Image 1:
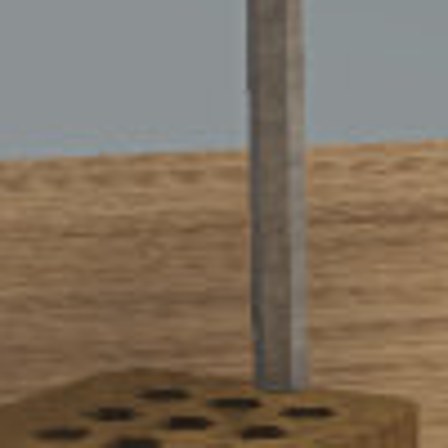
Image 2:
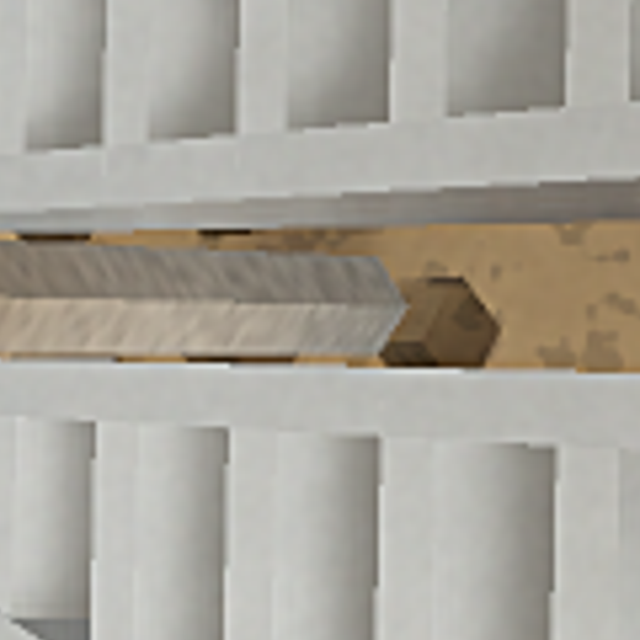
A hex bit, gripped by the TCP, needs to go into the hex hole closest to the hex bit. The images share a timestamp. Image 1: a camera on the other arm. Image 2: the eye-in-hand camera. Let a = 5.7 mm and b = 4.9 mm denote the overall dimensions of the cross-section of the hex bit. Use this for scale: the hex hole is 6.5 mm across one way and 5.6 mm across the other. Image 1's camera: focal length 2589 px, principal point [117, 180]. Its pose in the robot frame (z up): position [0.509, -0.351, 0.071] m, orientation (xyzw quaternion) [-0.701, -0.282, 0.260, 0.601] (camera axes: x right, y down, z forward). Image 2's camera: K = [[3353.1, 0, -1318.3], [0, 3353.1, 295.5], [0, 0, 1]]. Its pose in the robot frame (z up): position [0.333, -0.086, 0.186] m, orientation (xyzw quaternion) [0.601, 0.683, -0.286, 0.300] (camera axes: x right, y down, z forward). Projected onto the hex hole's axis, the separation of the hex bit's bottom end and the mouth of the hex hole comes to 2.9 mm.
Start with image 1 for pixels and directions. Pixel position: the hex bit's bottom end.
[280, 388]
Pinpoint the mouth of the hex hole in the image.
[307, 413]
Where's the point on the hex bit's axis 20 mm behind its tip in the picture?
[277, 195]
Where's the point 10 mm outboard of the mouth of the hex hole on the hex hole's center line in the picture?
[305, 317]
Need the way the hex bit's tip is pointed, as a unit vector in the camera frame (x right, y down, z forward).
[0.03, 0.98, 0.17]
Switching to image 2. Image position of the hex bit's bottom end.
[352, 306]
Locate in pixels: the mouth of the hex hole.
[433, 334]
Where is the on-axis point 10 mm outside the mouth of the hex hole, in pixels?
[347, 329]
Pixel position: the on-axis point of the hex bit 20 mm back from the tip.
[156, 301]
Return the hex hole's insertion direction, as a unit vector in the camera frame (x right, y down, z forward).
[0.75, 0.03, 0.66]
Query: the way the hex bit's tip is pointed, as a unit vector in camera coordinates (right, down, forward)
[0.77, 0.01, 0.64]
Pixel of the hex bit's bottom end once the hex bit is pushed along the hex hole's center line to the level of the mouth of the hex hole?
[377, 307]
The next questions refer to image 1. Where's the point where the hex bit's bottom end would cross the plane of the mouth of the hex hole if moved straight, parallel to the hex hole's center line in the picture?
[281, 417]
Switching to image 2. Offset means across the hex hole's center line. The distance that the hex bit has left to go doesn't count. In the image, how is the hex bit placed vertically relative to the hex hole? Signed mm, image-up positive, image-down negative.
+1.2 mm
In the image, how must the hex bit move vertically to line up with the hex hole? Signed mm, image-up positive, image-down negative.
-1.2 mm
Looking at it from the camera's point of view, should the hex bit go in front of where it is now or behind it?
front
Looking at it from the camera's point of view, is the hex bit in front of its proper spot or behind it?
behind
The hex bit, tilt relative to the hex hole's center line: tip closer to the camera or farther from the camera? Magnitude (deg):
1.4° closer
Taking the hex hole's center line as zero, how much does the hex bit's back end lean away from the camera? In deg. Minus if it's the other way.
1.4
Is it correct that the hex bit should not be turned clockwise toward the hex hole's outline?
Yes
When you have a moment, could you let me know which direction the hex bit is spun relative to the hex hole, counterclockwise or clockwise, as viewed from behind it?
Clockwise
